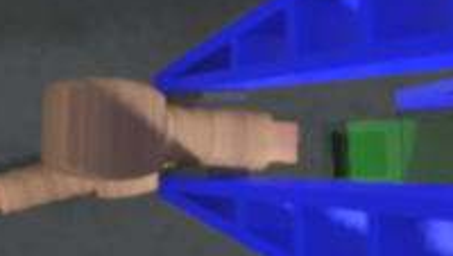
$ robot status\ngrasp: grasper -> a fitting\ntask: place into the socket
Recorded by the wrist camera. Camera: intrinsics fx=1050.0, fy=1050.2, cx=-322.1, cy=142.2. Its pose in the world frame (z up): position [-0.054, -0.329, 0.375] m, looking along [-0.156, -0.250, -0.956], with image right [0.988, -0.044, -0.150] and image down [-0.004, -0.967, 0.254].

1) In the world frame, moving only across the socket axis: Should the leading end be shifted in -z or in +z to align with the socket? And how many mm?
-z, 2.6 mm
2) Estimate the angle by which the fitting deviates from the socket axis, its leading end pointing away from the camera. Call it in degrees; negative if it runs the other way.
13
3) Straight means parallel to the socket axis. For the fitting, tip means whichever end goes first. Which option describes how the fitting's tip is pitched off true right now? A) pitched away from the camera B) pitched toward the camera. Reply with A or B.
A
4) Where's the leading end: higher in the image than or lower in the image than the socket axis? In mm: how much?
higher, 2.3 mm
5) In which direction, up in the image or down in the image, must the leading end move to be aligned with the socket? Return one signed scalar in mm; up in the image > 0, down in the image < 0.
-2.3
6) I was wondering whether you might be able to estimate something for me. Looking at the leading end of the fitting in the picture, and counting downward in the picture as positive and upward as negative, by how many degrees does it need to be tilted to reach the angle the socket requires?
-4°
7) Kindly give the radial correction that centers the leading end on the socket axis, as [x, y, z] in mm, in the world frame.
[-1.0, -3.2, -2.6]
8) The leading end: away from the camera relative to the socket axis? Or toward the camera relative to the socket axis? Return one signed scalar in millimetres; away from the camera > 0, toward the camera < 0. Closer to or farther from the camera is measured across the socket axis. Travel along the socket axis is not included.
-3.6
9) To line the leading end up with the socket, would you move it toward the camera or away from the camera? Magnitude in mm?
away, 3.6 mm
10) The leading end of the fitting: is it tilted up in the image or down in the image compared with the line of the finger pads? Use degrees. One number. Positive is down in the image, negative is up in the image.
4
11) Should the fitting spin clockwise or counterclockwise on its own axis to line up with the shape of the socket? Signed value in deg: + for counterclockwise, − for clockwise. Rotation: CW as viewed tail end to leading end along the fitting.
1
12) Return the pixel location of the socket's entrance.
(335, 155)
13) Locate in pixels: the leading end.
(294, 142)
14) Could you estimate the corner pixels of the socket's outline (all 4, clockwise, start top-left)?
(329, 133), (339, 132), (341, 177), (332, 177)
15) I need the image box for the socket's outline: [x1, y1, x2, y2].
[329, 132, 341, 177]
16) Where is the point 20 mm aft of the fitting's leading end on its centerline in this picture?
(204, 136)
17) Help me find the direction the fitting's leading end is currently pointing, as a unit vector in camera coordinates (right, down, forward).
[0.93, 0.05, 0.36]
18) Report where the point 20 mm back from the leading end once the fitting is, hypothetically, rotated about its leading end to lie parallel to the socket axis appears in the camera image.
(184, 146)
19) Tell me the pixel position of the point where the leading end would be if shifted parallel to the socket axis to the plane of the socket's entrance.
(351, 140)
